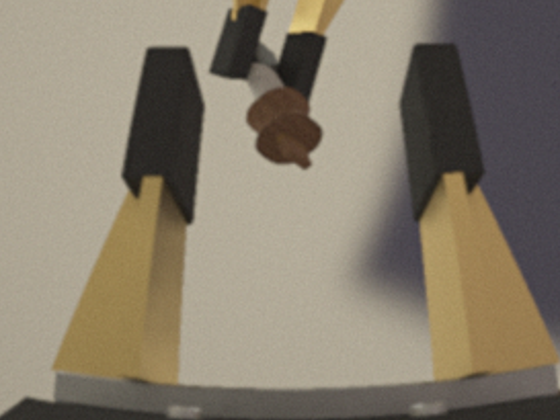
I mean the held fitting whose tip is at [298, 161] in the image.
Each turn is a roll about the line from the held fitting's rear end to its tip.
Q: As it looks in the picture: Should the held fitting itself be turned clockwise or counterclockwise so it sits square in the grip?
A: counterclockwise

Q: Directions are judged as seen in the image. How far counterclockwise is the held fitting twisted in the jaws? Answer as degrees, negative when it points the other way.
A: -19
